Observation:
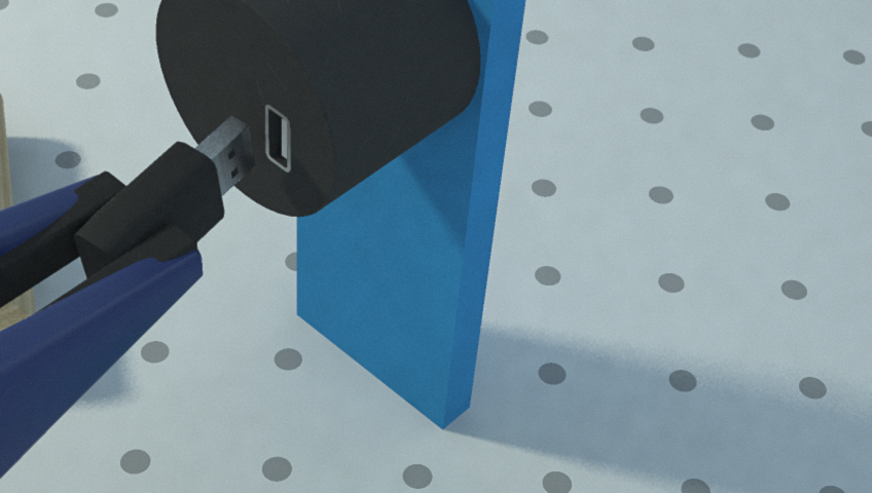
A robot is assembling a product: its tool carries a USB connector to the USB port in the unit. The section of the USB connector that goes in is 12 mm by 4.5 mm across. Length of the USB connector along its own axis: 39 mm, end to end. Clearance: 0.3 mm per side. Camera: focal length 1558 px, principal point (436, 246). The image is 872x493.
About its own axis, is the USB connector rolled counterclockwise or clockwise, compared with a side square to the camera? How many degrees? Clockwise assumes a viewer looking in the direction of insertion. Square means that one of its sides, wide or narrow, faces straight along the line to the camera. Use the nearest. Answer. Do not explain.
Counterclockwise, 33.9 degrees
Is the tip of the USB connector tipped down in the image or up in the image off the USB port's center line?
Up
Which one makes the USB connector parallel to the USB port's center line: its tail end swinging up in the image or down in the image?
Up
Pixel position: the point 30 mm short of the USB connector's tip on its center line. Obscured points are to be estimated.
(136, 239)
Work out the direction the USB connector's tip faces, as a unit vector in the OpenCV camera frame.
[0.60, -0.64, 0.49]
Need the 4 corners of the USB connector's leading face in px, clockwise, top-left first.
(231, 114), (249, 124), (256, 165), (238, 155)
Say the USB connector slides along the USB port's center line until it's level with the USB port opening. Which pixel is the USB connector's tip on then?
(260, 129)
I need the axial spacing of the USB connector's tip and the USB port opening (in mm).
4.3 mm
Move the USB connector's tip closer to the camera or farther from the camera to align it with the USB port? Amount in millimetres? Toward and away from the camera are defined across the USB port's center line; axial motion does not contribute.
Closer, 3.9 mm
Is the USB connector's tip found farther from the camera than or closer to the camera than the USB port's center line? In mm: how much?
Farther, 3.9 mm
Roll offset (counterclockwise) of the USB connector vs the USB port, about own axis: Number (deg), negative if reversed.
0.0
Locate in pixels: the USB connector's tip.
(243, 140)
